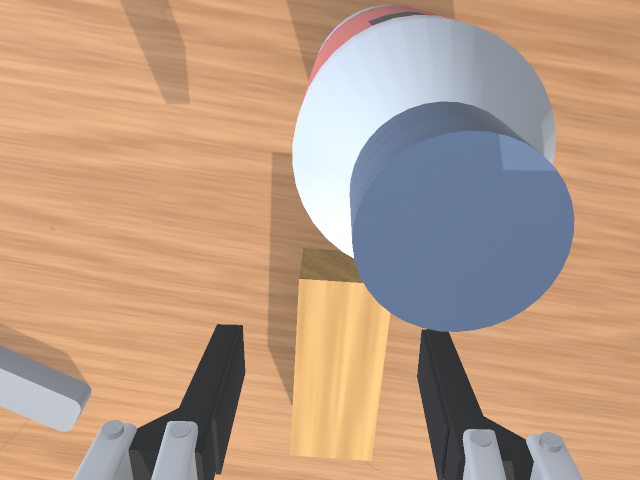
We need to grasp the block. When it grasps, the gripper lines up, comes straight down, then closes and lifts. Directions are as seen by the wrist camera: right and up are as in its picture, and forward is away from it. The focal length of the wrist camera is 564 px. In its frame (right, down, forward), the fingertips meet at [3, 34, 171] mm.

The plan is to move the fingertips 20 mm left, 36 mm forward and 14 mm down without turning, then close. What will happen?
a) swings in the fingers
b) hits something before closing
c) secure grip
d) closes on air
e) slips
b
